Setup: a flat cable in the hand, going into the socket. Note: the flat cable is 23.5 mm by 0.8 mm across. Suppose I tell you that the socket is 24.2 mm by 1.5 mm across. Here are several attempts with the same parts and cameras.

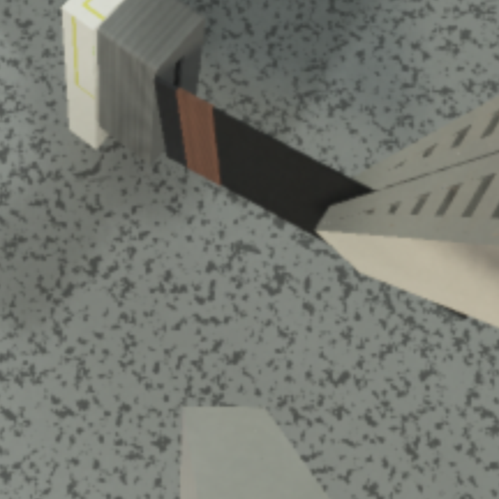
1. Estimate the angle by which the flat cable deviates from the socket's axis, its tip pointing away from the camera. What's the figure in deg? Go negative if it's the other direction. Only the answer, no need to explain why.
6
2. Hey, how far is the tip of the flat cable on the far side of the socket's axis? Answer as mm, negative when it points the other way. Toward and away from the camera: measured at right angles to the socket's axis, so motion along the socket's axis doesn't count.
-6.7
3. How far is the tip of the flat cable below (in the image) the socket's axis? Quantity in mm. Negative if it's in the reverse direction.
4.1
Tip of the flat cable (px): (161, 117)
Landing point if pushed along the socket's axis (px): (152, 110)
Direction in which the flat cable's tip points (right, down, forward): [-0.81, -0.40, 0.43]

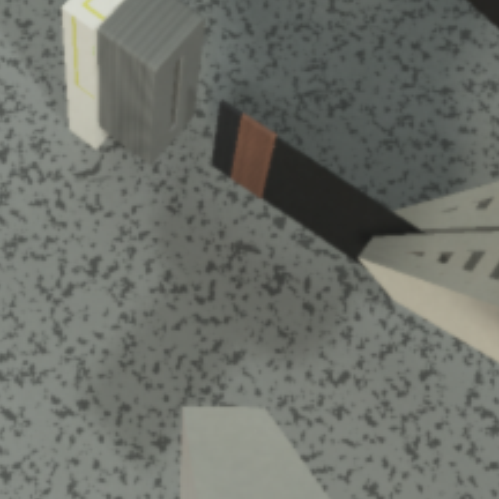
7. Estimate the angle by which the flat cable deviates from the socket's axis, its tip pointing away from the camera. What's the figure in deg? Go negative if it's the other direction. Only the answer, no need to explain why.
-1
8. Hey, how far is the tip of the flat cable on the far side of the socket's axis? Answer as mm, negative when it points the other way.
5.2
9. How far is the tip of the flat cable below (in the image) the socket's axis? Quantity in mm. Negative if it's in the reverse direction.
1.1
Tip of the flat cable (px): (216, 133)
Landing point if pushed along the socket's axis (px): (178, 106)
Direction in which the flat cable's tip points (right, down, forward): [-0.79, -0.51, 0.33]

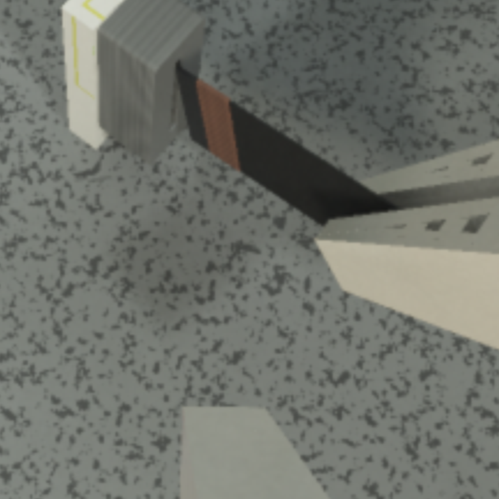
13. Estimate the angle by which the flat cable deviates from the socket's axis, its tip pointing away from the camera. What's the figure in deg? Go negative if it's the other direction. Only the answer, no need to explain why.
8
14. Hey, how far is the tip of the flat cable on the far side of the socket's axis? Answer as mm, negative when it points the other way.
0.1
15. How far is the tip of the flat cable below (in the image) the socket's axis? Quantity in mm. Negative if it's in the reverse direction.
0.3
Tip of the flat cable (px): (184, 103)
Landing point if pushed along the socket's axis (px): (175, 97)
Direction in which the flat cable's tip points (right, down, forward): [-0.75, -0.47, 0.47]
